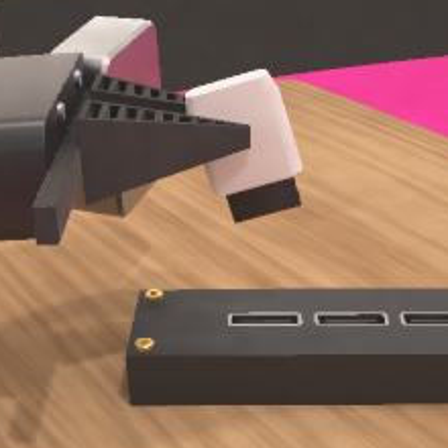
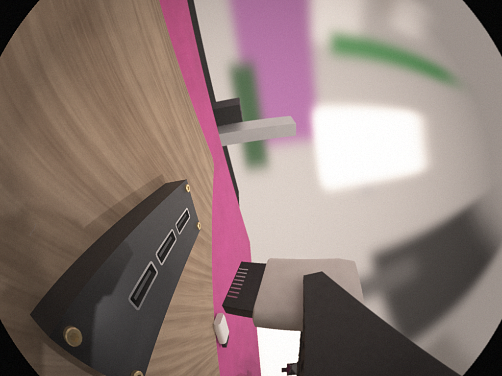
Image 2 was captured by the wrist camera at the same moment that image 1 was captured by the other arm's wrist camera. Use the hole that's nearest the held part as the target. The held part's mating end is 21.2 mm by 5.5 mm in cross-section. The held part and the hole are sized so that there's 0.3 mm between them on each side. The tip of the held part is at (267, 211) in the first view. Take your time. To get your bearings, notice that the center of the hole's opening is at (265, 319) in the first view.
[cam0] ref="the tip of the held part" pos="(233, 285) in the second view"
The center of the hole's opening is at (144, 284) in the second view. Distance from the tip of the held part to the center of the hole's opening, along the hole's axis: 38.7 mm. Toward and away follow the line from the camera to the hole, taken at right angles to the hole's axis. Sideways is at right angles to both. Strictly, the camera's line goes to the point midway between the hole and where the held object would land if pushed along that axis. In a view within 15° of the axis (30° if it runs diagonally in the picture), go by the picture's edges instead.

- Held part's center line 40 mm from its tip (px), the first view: (229, 92)
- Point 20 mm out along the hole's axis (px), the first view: (264, 264)
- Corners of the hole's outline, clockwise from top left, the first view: (231, 314), (298, 314), (298, 323), (231, 324)
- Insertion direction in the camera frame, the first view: [0.05, 0.83, 0.55]
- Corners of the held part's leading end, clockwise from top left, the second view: (241, 260), (243, 270), (225, 313), (221, 305)
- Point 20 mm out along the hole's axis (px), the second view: (184, 287)
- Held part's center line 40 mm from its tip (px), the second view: (348, 290)
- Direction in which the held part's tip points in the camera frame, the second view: [-0.96, 0.03, 0.29]
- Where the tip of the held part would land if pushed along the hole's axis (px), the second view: (146, 283)
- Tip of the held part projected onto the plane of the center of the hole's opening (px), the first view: (269, 320)
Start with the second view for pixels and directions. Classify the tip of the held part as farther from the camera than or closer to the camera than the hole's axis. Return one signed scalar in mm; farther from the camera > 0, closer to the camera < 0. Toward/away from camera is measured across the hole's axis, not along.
1
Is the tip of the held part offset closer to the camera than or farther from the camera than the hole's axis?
Farther
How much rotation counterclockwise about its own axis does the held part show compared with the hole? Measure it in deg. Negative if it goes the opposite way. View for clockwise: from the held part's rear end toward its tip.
1.5
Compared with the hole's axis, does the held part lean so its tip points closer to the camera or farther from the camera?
Farther
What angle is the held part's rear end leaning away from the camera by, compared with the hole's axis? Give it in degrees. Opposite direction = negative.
-9.0
